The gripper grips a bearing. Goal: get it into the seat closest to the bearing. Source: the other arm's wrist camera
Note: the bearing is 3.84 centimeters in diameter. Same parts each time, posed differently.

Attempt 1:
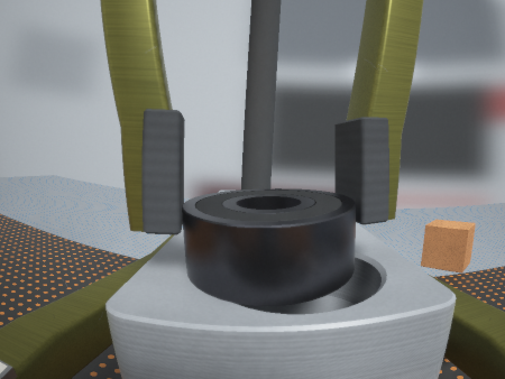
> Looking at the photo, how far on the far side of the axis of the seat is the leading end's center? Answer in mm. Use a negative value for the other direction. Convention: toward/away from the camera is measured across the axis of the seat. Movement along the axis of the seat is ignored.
0.9

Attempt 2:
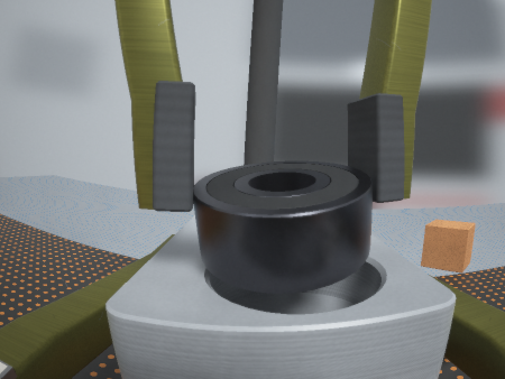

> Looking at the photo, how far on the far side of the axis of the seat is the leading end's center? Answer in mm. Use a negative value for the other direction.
0.9

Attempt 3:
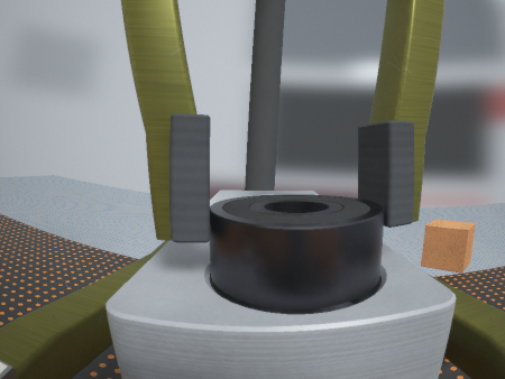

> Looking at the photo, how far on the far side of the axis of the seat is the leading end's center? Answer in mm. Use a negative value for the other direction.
0.0
